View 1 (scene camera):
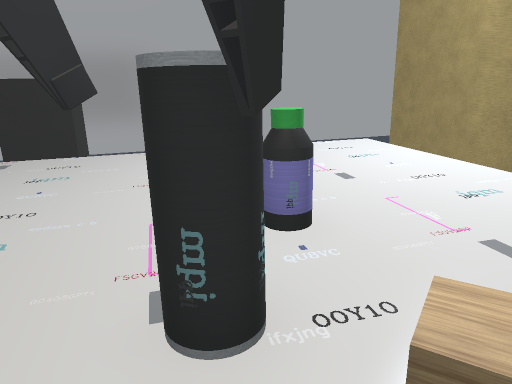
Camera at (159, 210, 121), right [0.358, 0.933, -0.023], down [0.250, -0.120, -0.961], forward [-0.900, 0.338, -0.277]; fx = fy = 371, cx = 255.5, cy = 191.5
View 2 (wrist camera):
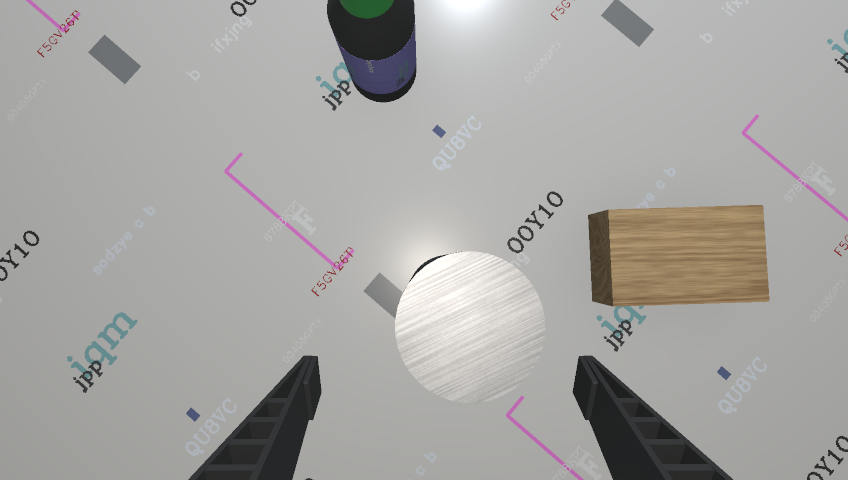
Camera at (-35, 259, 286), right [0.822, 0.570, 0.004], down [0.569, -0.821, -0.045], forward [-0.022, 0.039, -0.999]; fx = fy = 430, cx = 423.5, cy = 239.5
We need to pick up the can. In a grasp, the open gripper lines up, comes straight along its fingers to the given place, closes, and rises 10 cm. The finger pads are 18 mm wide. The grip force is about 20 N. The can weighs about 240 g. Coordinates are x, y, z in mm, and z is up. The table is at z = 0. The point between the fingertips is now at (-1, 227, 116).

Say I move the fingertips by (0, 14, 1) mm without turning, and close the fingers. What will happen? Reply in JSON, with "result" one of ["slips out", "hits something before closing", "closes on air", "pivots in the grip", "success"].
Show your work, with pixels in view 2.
Open fingertips: (339, 344) and (594, 344)
Their height above the table: 117 mm
Way in: clear.
The fingers overlap it by 22 mm from their tips.
Width at the pads: 52 mm
Once gripped, the pads press on it about 5° from head-on.
Weight: about 240 g
Center of mass: (455, 305)
The pads can hold that.
Answer: {"result": "success"}

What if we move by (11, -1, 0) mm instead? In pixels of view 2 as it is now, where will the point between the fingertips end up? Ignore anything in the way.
(469, 392)

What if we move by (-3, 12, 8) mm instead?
(460, 347)

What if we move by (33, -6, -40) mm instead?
(492, 400)

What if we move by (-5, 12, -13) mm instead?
(453, 334)

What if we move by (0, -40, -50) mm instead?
(397, 412)

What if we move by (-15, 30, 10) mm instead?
(461, 292)

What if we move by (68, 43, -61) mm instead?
(590, 350)
